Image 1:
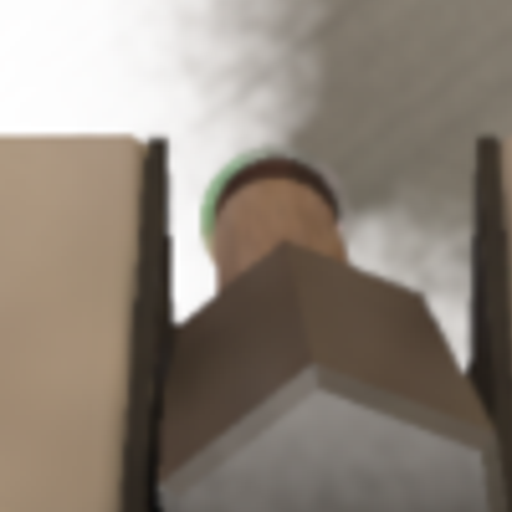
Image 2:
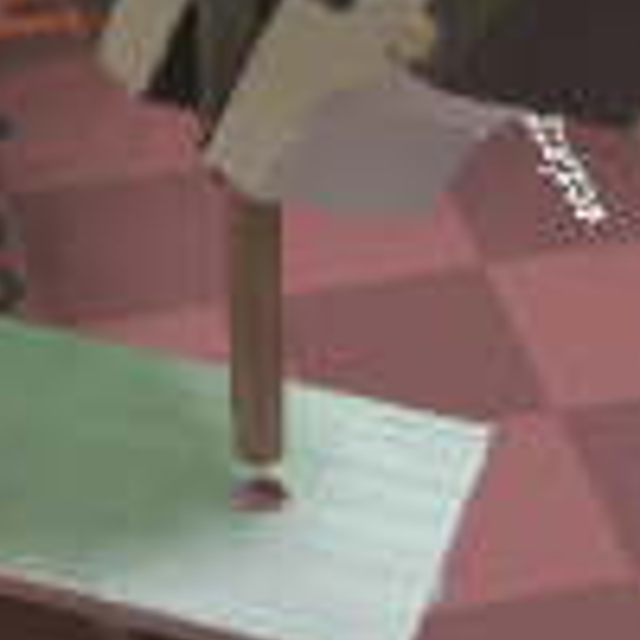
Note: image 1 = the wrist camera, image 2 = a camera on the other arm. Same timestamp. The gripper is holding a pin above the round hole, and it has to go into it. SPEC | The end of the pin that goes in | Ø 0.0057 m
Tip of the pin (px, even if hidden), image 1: (275, 240)
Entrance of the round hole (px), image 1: (275, 222)
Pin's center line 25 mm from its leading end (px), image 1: (292, 320)
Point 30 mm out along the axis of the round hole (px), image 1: (264, 327)
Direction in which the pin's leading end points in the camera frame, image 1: [-0.06, -0.16, 0.99]
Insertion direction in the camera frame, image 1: [-0.02, -0.18, 0.98]
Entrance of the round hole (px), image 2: (258, 490)
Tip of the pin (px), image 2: (259, 454)
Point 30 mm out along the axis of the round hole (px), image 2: (262, 282)
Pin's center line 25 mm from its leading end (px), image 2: (254, 274)
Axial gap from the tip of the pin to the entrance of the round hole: 5.5 mm
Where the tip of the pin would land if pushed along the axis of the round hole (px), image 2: (259, 490)
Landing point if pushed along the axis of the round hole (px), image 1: (277, 224)

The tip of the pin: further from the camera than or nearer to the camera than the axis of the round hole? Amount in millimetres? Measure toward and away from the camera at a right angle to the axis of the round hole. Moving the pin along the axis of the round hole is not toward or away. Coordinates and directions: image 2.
0.1 mm further

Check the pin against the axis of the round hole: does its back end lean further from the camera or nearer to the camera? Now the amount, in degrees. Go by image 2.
1 degree further

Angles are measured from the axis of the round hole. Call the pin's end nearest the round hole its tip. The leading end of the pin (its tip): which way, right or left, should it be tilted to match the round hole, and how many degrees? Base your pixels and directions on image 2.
Left, 2°

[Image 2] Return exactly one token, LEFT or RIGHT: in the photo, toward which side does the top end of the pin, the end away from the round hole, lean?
LEFT

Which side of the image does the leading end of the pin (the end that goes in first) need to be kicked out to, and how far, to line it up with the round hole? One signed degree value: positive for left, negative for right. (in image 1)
-2°
